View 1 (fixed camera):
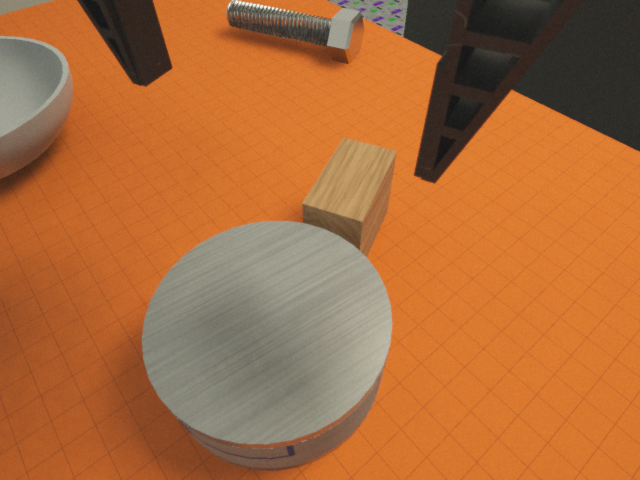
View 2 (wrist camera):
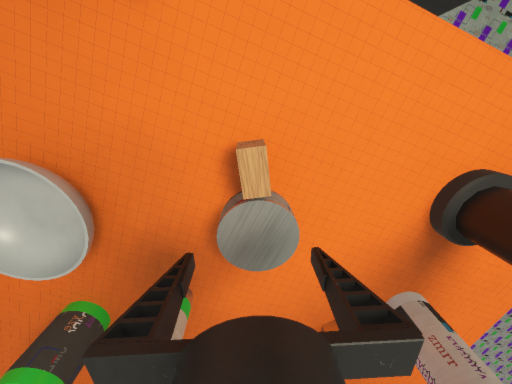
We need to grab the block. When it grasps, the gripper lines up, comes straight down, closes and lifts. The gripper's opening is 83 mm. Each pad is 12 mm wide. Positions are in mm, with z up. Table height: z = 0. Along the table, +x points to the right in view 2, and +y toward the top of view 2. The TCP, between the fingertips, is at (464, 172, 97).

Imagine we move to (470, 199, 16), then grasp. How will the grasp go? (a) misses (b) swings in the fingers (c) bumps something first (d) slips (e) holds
e

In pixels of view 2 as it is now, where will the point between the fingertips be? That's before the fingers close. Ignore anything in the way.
(256, 184)

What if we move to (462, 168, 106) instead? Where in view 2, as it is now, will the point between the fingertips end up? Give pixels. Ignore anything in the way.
(250, 270)

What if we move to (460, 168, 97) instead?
(246, 261)

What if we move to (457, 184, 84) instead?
(243, 233)
